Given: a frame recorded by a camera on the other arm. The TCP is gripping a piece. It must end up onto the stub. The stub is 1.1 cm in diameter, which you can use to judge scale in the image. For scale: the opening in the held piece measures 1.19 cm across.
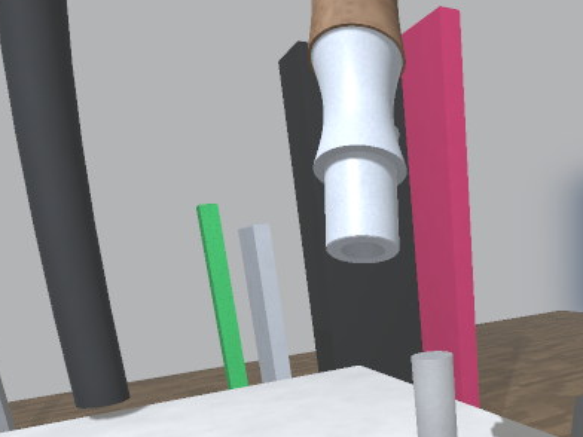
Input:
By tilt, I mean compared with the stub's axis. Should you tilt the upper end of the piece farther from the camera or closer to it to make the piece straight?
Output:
closer
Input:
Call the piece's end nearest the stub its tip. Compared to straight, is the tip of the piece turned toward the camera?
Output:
Yes
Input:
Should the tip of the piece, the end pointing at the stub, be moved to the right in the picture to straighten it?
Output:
Yes
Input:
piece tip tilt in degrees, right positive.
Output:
-3
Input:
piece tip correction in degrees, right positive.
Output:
3
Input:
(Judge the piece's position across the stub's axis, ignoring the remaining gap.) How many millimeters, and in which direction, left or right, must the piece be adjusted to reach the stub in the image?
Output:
15.8 mm, right
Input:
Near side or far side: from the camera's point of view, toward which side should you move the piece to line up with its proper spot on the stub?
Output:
Near side
